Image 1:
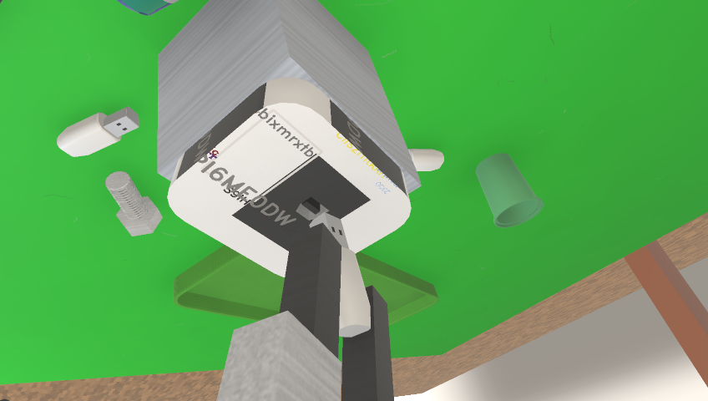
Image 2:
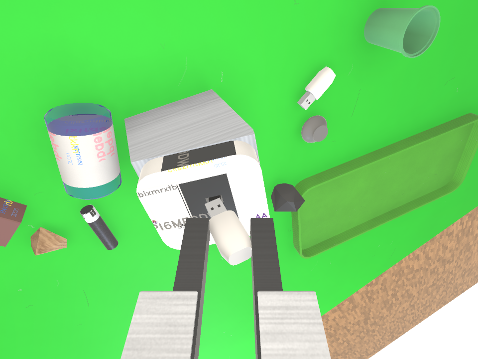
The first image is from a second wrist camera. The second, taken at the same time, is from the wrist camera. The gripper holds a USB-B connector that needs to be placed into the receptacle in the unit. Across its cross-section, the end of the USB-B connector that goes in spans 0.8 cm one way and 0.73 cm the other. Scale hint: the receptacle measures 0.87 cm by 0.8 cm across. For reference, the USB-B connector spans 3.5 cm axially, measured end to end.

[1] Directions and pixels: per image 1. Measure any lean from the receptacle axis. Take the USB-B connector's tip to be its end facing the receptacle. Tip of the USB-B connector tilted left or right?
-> Left
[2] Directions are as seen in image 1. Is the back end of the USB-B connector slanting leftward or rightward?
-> It slants rightward.
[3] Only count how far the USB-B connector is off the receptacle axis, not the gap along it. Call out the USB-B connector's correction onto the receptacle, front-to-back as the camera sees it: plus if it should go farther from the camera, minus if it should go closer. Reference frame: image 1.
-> +3.3 mm
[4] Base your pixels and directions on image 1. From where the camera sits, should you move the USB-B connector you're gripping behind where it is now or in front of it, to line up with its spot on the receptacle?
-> Behind
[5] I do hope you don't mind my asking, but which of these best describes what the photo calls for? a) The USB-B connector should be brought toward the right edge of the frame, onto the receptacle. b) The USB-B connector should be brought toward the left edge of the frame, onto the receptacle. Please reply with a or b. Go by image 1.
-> b
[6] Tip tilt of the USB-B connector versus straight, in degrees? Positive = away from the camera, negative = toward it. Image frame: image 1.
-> -12.2°
